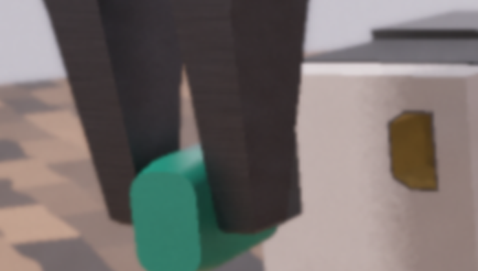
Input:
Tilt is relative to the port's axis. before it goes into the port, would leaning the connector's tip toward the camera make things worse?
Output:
no

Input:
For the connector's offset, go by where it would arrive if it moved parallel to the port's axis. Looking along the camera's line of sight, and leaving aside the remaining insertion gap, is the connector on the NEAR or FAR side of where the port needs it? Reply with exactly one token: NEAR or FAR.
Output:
NEAR

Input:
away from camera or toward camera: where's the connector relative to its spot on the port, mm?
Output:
toward camera, 1 mm

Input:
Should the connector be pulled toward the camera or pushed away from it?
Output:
pushed

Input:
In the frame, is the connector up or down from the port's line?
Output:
It's up from the line in the frame.

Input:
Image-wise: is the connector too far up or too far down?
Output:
Too far up

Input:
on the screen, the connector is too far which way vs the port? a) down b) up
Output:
b

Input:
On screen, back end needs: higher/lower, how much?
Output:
Higher, 3°

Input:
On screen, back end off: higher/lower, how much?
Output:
Lower, 3°
